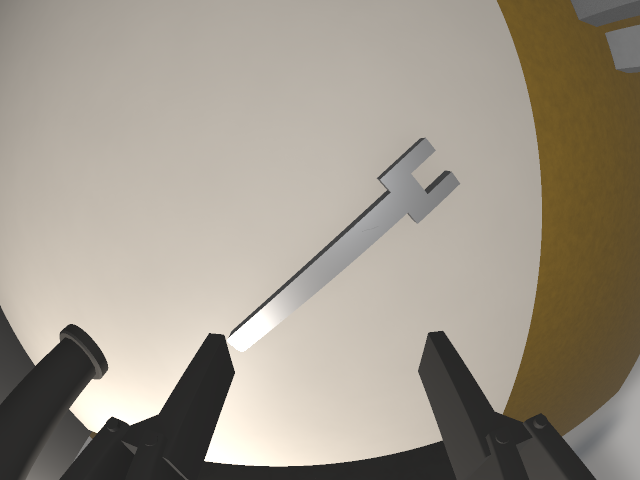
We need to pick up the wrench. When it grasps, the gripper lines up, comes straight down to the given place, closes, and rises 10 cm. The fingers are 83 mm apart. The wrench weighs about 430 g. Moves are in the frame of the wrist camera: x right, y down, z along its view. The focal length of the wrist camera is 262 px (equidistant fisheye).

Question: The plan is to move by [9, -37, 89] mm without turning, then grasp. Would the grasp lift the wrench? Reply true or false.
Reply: false
